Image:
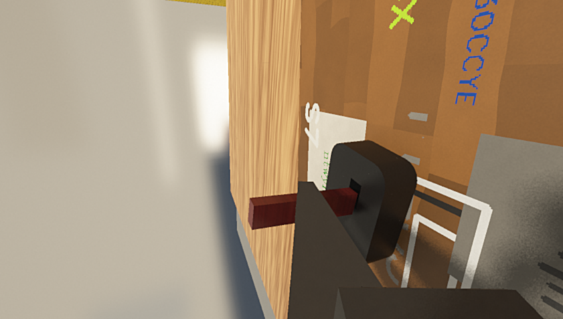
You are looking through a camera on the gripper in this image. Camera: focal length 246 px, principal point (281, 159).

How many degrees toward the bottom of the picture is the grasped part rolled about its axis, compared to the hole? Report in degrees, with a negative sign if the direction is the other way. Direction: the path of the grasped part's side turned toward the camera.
-3

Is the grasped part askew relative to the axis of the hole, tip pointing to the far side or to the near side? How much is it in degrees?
2° to the far side

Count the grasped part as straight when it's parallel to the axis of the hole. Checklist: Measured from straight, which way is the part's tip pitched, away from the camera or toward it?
The tip is pitched 2° away from the camera.

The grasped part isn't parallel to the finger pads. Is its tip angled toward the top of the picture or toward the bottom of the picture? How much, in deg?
6° down

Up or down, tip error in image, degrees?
Down 4°

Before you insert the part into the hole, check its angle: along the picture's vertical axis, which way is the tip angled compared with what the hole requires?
Down

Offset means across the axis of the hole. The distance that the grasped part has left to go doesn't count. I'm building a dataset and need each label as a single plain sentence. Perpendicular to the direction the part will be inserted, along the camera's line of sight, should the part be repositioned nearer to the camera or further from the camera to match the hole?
It should be repositioned nearer to the camera.

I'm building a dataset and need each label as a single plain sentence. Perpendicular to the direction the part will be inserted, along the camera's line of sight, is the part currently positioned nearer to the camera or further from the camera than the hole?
It is positioned further from the camera.

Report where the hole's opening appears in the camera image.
(353, 193)

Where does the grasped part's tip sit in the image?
(350, 200)

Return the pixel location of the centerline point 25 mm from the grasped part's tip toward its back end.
(315, 205)

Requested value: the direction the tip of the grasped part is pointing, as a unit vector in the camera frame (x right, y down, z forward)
[0.92, -0.04, 0.38]

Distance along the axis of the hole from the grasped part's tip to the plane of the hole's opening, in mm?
0.7 mm

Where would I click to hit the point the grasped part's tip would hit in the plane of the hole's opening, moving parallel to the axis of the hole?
(351, 200)

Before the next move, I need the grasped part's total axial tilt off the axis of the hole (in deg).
4
